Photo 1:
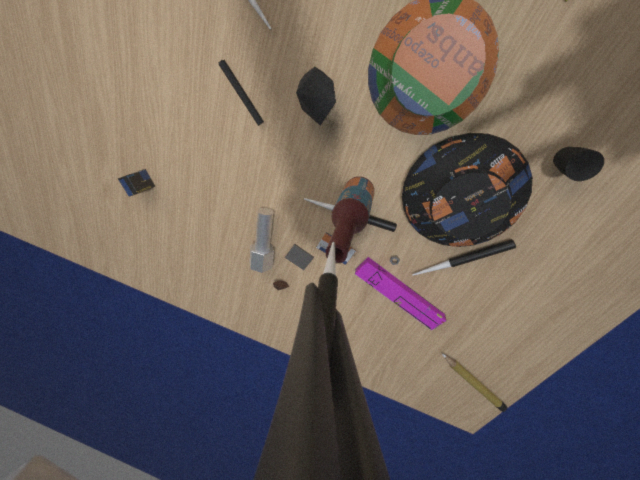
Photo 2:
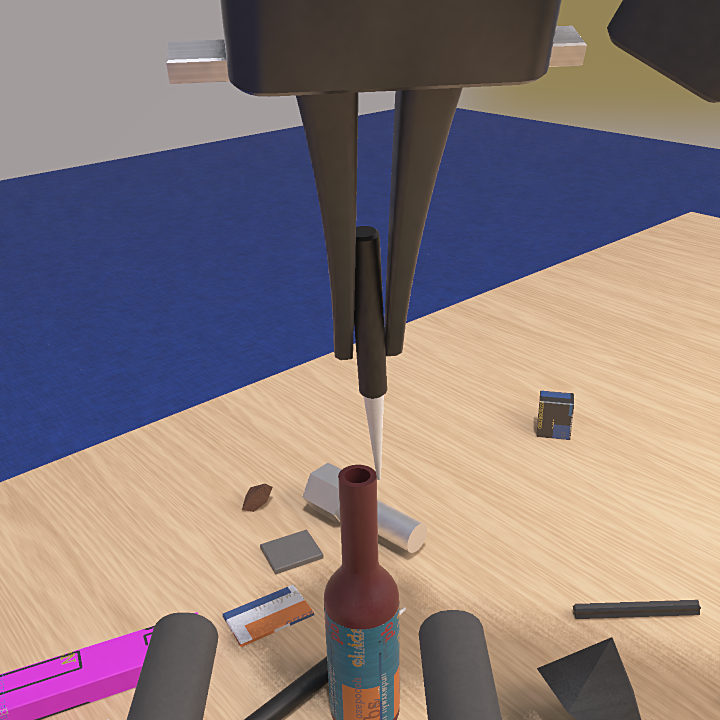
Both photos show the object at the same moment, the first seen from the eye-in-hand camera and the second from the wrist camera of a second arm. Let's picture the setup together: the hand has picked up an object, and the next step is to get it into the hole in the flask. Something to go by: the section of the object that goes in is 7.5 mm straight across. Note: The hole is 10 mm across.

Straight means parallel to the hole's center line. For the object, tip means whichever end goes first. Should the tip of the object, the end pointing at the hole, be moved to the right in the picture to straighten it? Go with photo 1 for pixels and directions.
Yes

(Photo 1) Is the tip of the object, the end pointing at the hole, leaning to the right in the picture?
No

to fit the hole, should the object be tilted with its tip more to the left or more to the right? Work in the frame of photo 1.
right

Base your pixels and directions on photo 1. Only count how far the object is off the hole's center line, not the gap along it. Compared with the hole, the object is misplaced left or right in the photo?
Left

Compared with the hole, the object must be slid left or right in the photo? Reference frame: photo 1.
Right

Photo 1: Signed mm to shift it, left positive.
-4.2 mm

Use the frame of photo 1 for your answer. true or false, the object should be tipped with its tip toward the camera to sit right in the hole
true

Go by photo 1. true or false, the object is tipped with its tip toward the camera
false

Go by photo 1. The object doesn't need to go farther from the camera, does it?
Yes, it does.

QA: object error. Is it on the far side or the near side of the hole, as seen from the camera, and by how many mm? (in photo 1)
Near side, 7.5 mm
